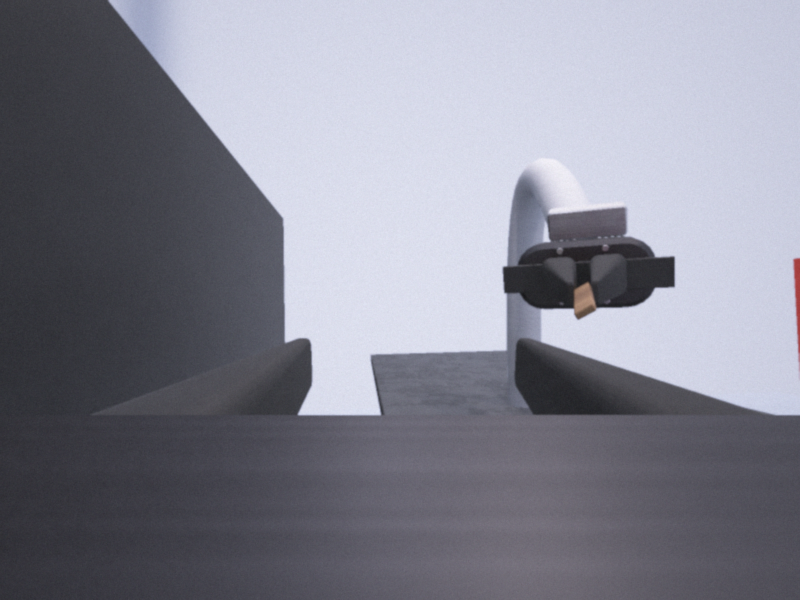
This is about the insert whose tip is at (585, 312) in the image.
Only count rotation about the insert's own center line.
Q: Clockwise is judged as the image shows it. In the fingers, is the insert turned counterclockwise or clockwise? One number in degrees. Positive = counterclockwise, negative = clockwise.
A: 29
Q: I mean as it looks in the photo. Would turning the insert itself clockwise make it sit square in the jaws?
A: Yes
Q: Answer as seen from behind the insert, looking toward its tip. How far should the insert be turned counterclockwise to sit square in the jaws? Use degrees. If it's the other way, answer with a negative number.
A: 29
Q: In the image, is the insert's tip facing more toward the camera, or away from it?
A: Toward
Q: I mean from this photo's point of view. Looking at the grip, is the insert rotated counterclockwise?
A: Yes
